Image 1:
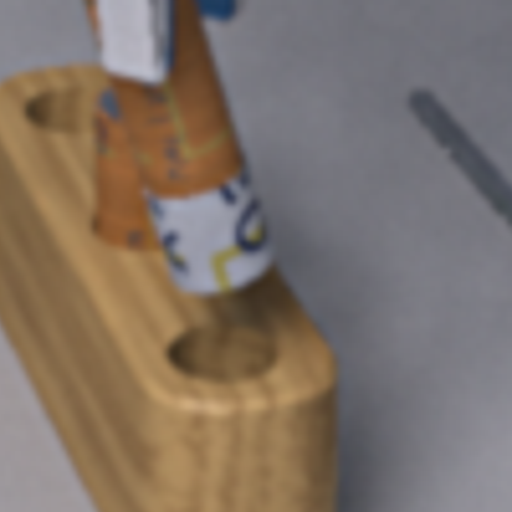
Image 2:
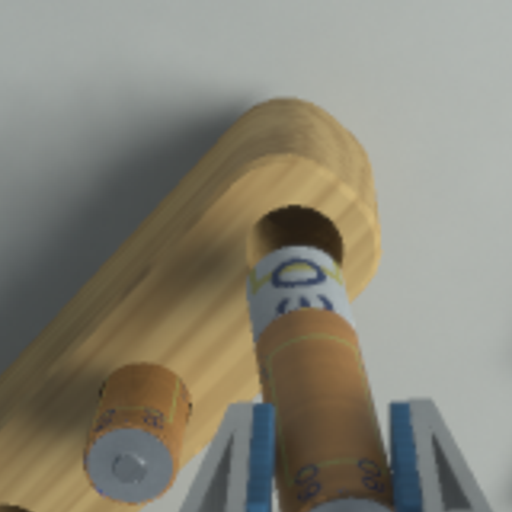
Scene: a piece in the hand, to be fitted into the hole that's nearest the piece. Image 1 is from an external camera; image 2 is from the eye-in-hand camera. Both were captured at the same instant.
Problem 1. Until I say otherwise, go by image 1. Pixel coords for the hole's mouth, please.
[222, 353]
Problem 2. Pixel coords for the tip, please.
[222, 266]
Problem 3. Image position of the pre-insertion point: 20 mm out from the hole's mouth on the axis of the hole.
[223, 224]
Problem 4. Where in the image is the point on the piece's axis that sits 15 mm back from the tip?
[193, 170]
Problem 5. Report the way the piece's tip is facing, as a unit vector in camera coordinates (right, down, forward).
[0.29, 0.92, 0.27]
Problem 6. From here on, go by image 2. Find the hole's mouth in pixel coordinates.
[295, 251]
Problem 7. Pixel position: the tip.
[294, 285]
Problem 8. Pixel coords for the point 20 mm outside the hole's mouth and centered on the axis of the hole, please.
[293, 302]
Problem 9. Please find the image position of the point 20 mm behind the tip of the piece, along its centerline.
[311, 372]
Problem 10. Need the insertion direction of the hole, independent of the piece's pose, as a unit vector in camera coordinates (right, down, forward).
[-0.01, -0.41, 0.91]
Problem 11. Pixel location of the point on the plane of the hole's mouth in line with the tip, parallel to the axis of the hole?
[295, 251]
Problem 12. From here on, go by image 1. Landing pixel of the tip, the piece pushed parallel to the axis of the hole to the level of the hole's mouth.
[222, 353]
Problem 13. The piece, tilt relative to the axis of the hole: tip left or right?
Right
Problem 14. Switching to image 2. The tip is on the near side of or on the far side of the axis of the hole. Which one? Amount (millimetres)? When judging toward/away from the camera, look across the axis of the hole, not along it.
0 mm
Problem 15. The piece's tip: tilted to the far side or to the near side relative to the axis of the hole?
Near side
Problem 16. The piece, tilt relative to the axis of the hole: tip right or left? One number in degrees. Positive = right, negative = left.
-8
